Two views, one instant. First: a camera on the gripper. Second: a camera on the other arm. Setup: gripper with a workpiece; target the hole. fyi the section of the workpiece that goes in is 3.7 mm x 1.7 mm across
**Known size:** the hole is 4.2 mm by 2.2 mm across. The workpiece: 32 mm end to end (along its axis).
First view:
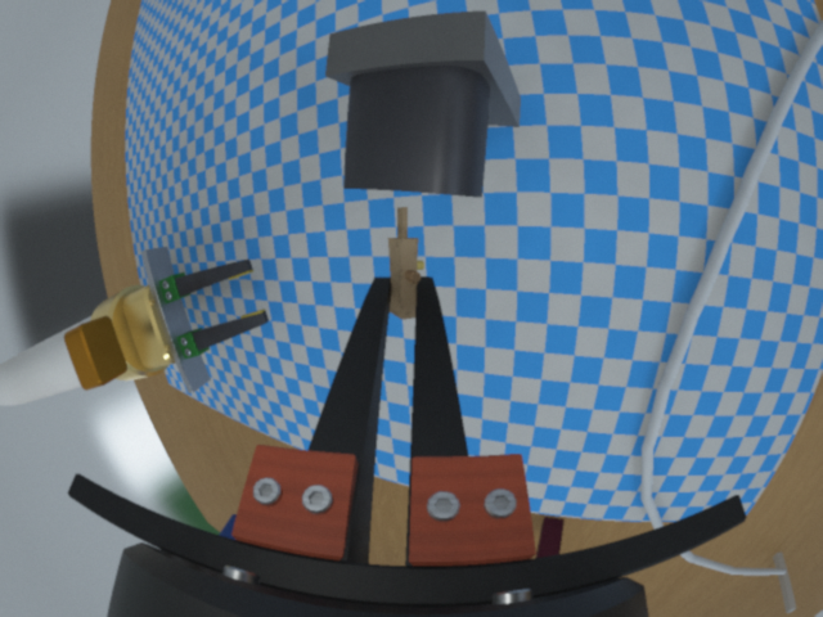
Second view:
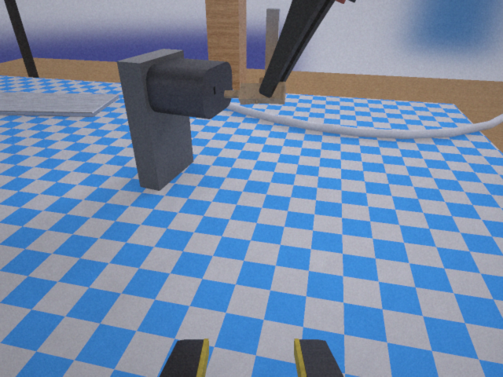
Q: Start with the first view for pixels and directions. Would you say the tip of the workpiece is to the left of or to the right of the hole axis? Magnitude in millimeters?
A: 2.4 mm right

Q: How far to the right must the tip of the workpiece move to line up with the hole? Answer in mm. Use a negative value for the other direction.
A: -2.4

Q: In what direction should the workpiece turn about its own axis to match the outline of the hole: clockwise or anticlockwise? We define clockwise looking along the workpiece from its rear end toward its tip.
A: Anticlockwise

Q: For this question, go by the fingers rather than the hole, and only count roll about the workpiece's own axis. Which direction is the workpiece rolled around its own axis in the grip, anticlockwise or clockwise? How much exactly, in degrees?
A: Can't tell exactly from this view: probably between 44° clockwise and 11° clockwise. A closer look or another angle would help.

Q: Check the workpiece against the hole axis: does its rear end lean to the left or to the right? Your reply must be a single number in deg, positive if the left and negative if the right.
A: -4

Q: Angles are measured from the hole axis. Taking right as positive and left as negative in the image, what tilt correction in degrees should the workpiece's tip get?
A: 4°

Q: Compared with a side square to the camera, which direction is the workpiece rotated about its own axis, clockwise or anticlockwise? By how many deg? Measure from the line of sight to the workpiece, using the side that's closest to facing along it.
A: Can't tell exactly from this view: probably between 38° clockwise and 9° anticlockwise. A closer look or another angle would help.

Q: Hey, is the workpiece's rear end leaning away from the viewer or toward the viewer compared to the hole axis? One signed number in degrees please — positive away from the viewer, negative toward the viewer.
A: -7

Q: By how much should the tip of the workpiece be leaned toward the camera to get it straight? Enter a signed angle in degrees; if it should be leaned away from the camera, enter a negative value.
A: 7°

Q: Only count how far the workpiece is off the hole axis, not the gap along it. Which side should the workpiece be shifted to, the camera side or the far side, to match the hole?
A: The camera side, 0.9 mm.

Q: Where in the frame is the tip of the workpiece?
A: (402, 207)

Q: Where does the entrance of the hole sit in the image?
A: (395, 190)

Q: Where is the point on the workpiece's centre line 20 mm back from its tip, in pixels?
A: (403, 274)

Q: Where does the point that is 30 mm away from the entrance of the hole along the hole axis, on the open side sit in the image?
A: (390, 289)

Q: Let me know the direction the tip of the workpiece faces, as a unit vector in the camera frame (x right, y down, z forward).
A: [-0.01, -0.97, -0.24]

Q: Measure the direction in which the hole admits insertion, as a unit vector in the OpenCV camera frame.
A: [0.06, -0.93, -0.36]

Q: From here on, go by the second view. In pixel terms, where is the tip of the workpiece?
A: (224, 94)

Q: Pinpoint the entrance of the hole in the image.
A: (214, 90)

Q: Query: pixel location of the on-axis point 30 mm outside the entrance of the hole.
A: (268, 96)

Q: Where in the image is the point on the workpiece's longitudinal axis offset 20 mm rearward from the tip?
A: (261, 93)

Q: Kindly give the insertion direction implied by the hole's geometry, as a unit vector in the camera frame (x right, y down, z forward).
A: [-0.94, -0.18, 0.29]

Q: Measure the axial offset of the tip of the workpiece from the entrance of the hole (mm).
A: 5.0

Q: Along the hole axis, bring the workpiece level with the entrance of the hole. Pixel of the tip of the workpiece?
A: (216, 93)

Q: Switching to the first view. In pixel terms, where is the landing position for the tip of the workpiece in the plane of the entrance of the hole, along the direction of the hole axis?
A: (403, 190)

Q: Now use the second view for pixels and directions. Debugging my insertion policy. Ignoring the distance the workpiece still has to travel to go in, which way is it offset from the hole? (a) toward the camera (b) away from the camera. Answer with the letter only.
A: b

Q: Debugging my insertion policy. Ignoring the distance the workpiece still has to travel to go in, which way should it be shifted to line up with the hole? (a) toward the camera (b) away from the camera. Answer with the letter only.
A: a

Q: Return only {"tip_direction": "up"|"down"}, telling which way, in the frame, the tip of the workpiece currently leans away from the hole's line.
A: {"tip_direction": "down"}

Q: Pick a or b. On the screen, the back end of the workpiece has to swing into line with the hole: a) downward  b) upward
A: a

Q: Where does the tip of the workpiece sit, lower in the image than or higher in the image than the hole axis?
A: Lower

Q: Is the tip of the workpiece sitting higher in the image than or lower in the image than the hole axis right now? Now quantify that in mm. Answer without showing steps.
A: 1.2 mm lower
